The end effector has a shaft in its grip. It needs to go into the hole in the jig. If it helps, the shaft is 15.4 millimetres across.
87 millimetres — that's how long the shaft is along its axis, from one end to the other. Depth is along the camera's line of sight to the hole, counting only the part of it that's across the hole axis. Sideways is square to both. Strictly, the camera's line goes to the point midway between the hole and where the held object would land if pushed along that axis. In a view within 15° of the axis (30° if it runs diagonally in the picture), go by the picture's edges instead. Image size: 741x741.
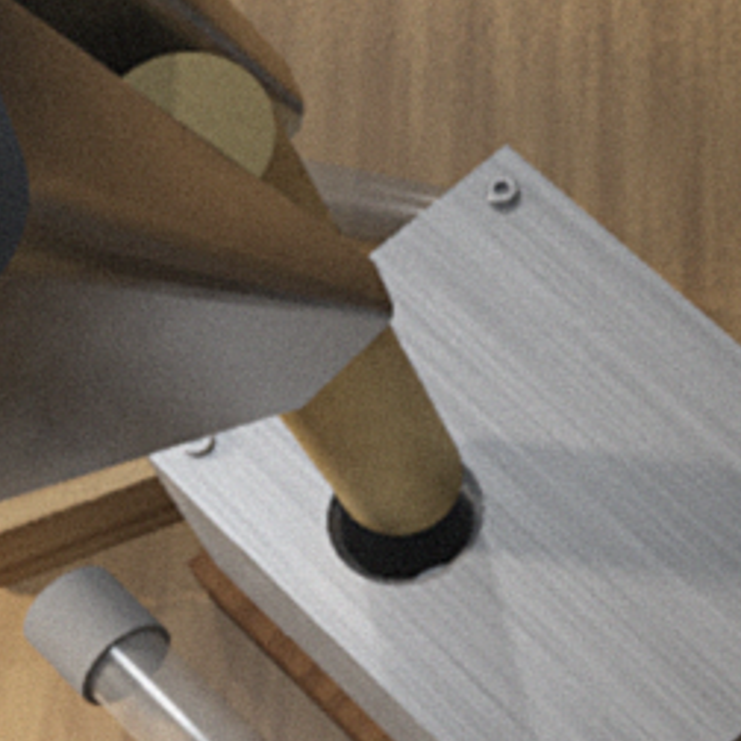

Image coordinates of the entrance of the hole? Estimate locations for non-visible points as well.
(405, 514)

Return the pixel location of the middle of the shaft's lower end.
(400, 474)

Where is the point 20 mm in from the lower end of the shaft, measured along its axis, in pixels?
(363, 416)

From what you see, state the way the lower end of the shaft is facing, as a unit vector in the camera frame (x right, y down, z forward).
[0.01, 0.23, 0.97]

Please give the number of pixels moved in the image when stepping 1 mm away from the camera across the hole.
7.2

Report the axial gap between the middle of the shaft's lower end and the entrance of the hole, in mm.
3

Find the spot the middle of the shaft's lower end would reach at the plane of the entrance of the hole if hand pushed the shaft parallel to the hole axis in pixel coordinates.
(405, 486)

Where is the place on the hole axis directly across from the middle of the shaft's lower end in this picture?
(399, 502)

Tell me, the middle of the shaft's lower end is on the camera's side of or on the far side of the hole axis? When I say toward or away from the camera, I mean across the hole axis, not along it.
far side

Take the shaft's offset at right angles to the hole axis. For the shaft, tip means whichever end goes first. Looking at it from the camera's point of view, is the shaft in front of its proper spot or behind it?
behind

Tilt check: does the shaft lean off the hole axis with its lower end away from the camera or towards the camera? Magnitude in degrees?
8° away

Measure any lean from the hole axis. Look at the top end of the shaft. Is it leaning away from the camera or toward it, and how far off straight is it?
Toward the camera, 8 degrees

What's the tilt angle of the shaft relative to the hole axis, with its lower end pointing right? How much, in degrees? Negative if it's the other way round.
+3
